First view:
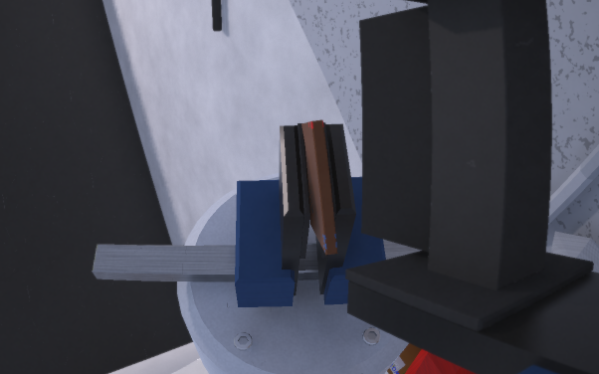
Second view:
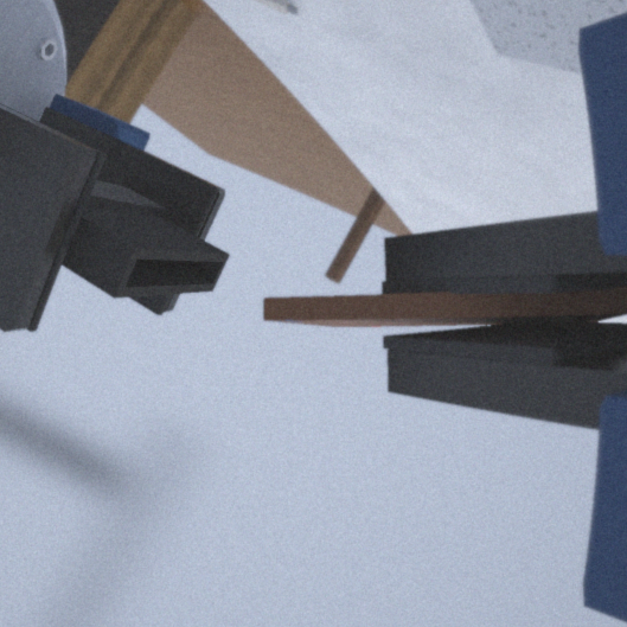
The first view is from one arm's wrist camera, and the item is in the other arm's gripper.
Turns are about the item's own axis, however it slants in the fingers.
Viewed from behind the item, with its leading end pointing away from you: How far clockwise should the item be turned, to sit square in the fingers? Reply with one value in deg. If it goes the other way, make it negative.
-5

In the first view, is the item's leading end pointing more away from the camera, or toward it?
Toward
